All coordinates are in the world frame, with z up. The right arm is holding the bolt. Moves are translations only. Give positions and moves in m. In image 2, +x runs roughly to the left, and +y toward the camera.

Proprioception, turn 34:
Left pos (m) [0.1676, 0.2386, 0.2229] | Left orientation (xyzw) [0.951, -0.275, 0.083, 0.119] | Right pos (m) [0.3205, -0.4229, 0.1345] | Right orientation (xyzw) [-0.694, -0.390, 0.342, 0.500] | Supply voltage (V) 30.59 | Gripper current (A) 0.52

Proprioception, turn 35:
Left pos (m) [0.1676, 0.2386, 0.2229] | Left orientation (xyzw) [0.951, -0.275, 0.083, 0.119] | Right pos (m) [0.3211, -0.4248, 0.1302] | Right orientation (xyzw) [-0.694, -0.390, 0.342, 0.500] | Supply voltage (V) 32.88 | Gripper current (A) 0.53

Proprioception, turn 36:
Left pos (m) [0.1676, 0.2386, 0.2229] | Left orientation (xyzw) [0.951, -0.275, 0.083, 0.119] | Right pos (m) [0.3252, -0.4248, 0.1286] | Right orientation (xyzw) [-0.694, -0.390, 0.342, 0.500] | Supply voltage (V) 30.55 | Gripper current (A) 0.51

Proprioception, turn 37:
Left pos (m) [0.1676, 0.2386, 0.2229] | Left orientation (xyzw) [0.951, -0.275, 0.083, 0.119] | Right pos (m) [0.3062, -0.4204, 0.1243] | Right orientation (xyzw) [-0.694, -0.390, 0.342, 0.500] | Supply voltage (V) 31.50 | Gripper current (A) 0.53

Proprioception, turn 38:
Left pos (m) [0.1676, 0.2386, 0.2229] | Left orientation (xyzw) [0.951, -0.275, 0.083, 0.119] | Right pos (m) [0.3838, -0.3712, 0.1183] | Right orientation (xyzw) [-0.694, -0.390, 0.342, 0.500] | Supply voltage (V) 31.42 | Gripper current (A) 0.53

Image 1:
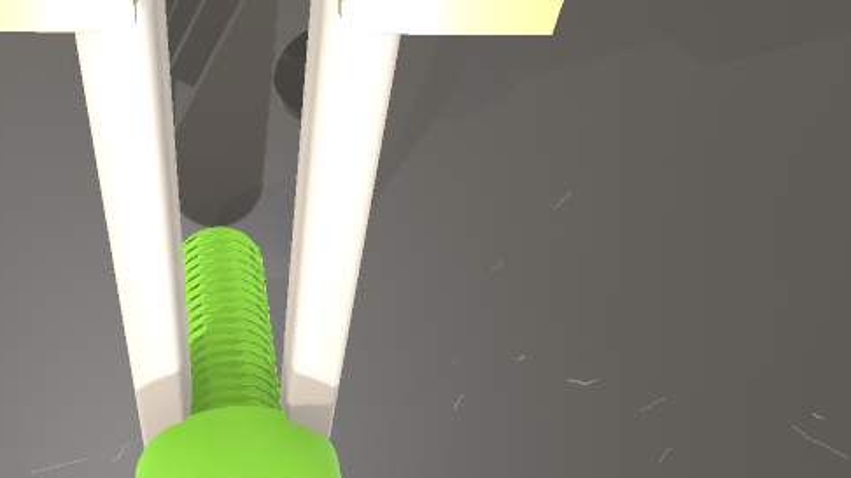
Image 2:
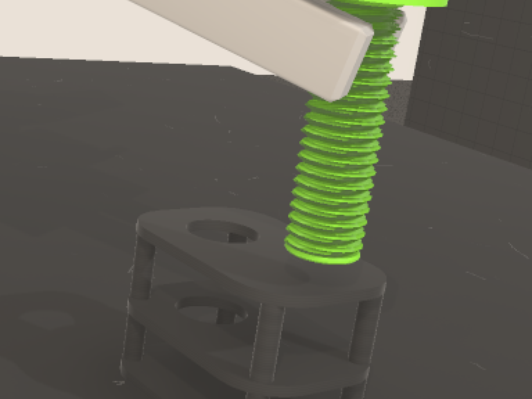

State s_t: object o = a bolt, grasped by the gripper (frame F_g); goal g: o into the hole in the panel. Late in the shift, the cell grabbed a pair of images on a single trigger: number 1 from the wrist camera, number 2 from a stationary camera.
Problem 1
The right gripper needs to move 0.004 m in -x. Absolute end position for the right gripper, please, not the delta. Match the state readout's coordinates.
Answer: [0.3798, -0.3712, 0.1183]
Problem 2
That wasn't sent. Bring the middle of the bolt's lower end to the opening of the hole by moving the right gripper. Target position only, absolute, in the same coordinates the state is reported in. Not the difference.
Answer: [0.4021, -0.4020, 0.1111]
